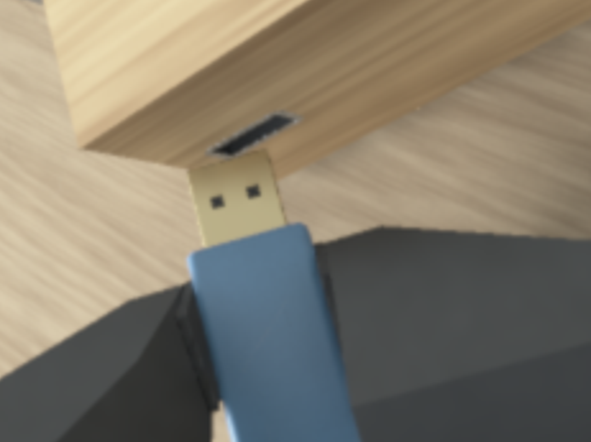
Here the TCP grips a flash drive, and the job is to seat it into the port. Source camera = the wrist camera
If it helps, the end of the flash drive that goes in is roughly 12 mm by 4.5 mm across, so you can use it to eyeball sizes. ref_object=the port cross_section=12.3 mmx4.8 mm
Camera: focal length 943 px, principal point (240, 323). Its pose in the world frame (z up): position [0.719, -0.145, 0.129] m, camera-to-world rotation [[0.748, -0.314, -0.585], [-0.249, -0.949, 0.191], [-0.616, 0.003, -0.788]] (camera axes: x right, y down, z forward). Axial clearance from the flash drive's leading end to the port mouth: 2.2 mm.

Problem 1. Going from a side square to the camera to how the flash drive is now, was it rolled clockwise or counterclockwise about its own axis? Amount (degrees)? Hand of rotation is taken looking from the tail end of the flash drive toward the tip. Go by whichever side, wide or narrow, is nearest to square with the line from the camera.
5° counterclockwise

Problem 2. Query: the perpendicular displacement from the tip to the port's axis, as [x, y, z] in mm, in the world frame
[4.9, 0.0, -0.7]

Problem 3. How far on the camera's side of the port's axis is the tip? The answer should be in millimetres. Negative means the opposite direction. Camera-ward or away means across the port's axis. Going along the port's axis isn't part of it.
-2

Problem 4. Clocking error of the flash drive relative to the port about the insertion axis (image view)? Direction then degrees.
CW 30 deg

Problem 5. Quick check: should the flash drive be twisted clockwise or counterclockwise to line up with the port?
counterclockwise

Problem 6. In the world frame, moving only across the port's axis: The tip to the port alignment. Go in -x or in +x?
+x

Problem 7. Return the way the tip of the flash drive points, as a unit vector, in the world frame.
[0.03, 1.00, 0.03]

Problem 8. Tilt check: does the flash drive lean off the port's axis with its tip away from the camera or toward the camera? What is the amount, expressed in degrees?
2° toward

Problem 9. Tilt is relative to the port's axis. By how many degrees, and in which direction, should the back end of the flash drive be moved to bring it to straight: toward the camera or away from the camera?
2°, toward the camera
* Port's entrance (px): (253, 135)
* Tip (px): (228, 163)
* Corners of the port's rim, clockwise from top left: (210, 151), (276, 113), (296, 119), (231, 156)
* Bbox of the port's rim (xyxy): [210, 113, 296, 156]
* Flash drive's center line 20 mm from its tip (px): (262, 296)
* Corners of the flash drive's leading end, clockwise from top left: (185, 171), (266, 147), (270, 156), (191, 179)
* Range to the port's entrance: 13.7 cm
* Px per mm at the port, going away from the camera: 2.7
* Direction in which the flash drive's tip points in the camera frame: [-0.24, -0.96, 0.15]
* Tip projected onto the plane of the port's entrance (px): (224, 149)
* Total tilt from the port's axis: 3°
